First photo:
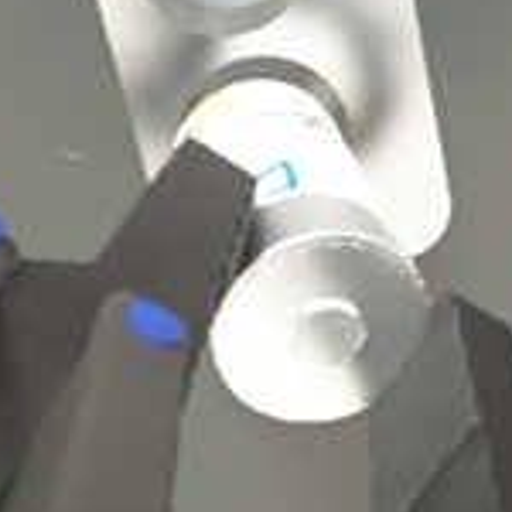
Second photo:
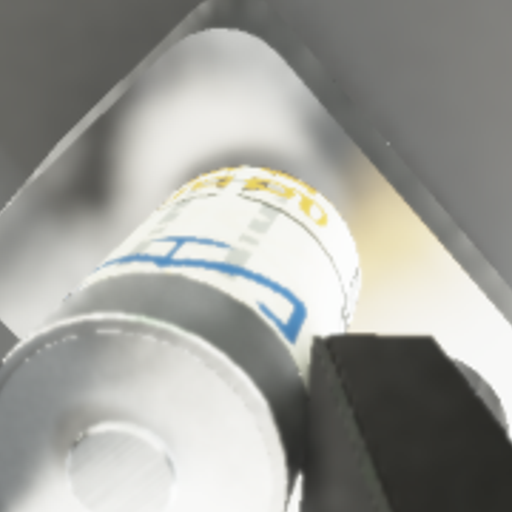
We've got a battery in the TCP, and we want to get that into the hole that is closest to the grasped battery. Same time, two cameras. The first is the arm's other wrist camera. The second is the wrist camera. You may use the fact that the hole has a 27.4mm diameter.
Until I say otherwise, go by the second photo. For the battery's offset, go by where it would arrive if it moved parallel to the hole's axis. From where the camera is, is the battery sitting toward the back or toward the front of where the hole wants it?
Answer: front

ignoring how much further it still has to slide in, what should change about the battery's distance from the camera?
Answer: make it farther

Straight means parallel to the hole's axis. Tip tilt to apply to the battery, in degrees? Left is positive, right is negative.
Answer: +10°
